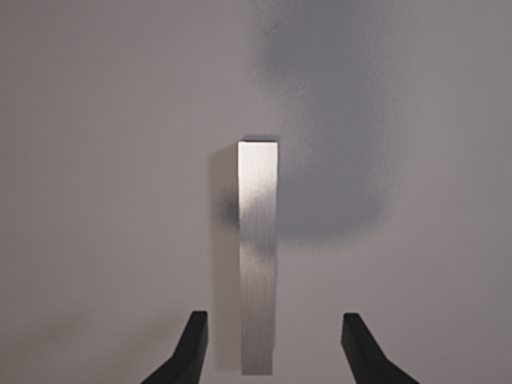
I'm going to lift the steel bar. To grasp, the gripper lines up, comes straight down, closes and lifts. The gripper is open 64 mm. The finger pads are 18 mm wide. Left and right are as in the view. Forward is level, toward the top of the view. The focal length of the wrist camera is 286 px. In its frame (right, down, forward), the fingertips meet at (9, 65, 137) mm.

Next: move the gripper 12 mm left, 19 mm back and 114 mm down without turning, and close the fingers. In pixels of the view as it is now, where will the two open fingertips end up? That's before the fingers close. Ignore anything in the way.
(217, 254) and (289, 255)

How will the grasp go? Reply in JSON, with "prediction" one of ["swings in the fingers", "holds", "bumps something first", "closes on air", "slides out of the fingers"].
{"prediction": "holds"}

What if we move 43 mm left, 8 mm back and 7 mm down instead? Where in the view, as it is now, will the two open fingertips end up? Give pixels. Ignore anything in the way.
(127, 330) and (253, 331)

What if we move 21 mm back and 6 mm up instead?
(207, 373) and (342, 375)

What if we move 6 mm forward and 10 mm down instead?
(211, 303) and (337, 305)

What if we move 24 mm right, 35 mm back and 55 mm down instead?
(257, 315) and (349, 316)

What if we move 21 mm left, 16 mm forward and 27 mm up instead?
(137, 340) and (308, 342)

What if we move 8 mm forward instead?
(207, 311) and (343, 313)

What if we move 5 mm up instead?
(206, 335) and (345, 337)

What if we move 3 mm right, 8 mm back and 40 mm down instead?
(224, 293) and (327, 294)
